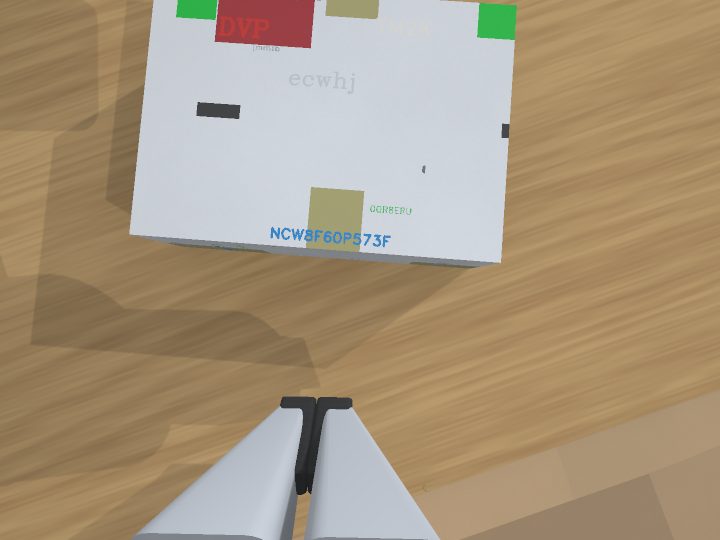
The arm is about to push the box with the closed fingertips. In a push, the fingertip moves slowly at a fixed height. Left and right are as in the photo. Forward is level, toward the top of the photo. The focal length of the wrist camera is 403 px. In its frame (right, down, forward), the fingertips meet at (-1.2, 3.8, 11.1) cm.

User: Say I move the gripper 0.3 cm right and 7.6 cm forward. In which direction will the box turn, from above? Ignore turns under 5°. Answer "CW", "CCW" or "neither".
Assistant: neither

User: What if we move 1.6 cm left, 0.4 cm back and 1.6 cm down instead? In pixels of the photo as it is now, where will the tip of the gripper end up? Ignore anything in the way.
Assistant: (274, 405)

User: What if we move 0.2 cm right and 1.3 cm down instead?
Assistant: (329, 394)
